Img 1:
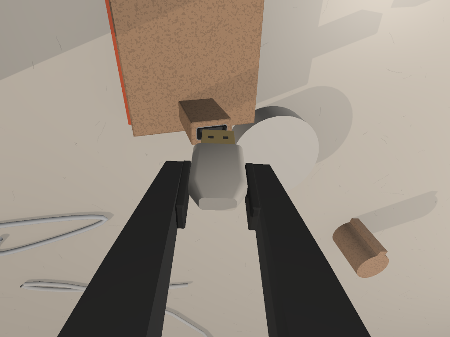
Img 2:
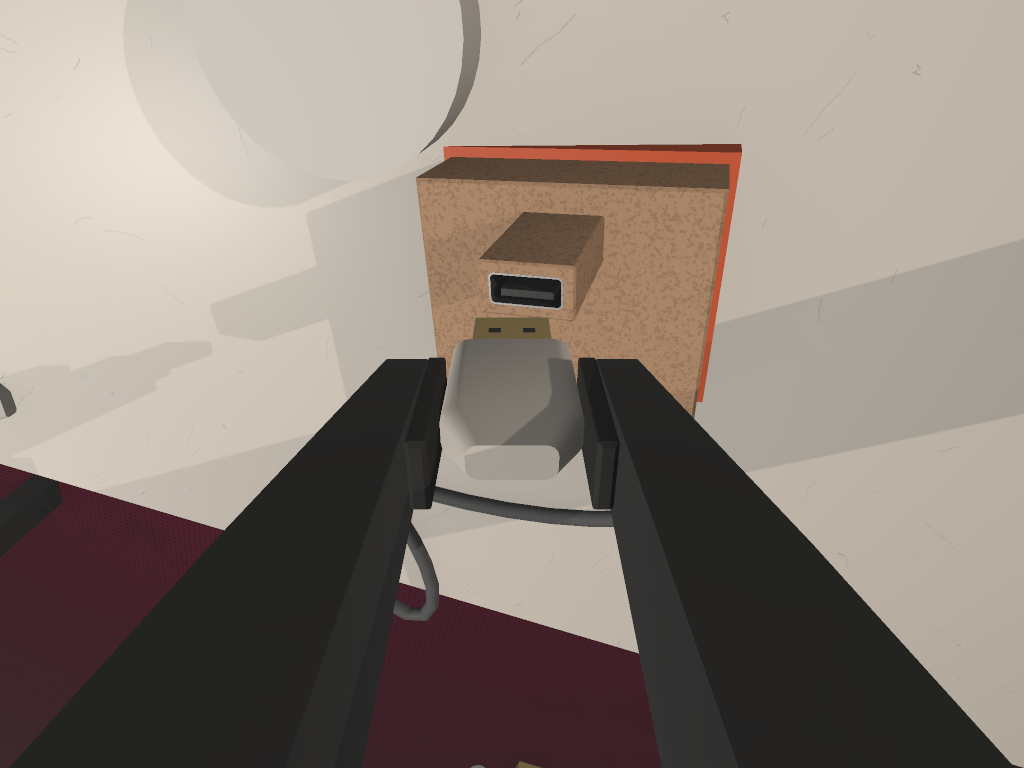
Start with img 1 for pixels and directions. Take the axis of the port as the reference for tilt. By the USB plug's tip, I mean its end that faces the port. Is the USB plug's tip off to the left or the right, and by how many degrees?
The right, 17°
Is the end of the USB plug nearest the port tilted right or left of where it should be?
right
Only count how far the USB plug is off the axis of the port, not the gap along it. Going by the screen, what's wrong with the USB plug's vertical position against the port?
It's high
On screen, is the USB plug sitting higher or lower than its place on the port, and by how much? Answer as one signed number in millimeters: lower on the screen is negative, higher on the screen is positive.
+3 mm
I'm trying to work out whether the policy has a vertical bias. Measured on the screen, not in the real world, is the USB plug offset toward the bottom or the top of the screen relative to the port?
Top
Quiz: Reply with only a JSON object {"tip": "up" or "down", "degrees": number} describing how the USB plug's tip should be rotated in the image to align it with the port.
{"tip": "down", "degrees": 4}
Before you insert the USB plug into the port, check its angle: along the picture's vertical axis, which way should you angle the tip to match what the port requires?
Down
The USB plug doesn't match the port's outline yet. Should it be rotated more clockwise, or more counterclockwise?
It should be rotated more counterclockwise.
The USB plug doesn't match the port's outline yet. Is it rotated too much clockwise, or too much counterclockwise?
It's rotated too much clockwise.
